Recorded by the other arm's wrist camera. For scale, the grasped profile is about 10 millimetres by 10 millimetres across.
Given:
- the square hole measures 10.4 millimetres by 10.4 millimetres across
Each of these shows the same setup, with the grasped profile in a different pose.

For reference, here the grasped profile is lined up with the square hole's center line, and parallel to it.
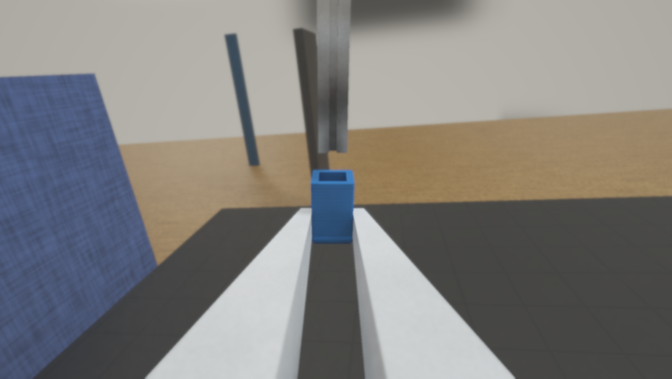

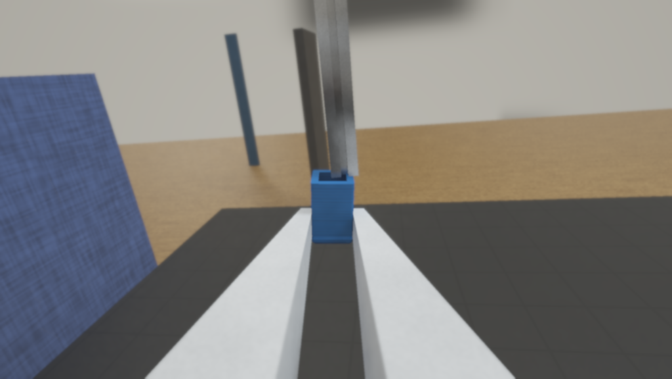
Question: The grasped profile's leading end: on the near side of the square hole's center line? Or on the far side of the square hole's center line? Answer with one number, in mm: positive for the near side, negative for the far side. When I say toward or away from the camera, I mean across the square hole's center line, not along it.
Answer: -3.0

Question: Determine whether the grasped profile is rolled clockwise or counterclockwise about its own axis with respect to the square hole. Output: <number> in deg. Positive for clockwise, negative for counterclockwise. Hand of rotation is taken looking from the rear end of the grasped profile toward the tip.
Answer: -1

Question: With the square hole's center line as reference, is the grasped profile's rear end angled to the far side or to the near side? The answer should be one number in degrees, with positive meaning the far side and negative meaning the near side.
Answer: 0

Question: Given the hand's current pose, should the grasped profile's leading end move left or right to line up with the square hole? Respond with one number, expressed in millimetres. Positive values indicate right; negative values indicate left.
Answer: -4.4

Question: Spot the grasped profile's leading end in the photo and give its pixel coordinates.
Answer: x=344, y=172

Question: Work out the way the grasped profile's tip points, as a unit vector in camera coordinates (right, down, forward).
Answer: [0.09, 0.93, 0.36]
